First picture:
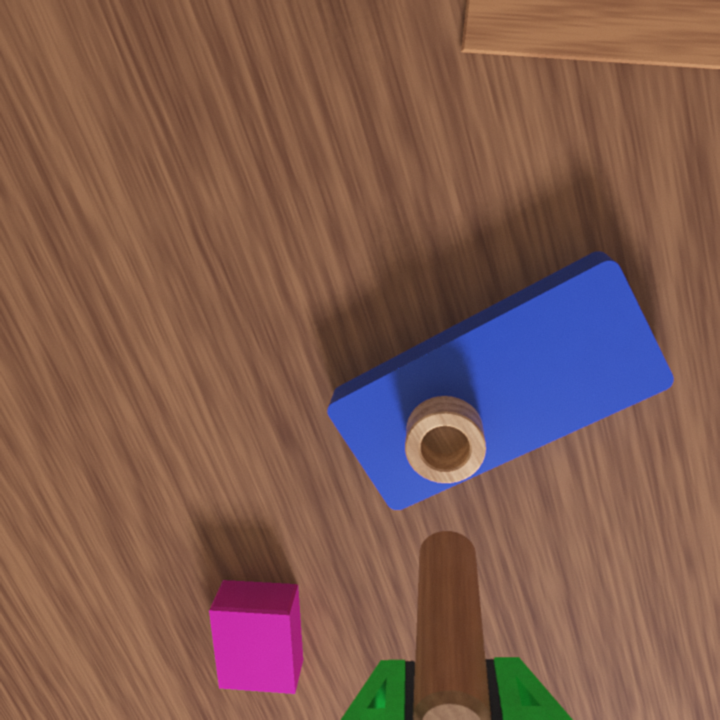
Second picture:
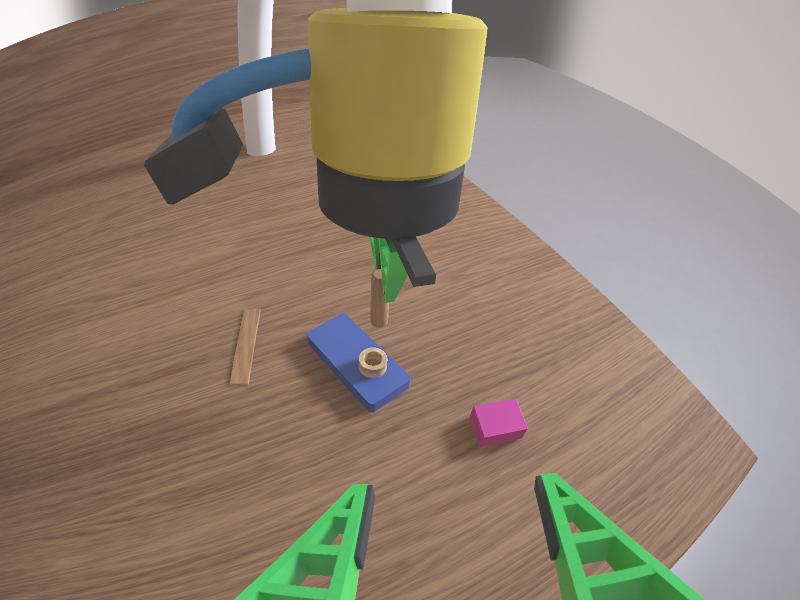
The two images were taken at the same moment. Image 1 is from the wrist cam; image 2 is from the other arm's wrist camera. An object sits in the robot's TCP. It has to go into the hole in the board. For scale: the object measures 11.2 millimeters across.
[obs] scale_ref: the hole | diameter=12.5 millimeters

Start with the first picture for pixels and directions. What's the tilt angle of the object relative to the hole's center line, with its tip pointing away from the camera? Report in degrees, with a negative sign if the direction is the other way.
0.0

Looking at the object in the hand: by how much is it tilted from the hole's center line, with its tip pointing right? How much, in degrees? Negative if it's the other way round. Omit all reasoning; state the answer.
0.0

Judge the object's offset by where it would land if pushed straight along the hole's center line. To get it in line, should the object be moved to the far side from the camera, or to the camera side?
To the camera side, 3 mm.
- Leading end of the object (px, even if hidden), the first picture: x=447, y=550
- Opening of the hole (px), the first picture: x=445, y=448
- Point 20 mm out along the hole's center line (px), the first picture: x=446, y=491
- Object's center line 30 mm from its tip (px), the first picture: x=450, y=668
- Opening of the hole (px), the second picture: x=372, y=358
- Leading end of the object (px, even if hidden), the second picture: x=379, y=322
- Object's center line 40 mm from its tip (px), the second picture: x=381, y=274
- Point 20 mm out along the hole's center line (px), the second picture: x=373, y=339
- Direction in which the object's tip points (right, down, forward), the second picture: [-0.06, 0.72, 0.69]
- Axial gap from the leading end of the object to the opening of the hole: 36 mm
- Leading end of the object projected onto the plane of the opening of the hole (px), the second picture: x=377, y=357
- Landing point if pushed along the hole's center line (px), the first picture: x=445, y=461
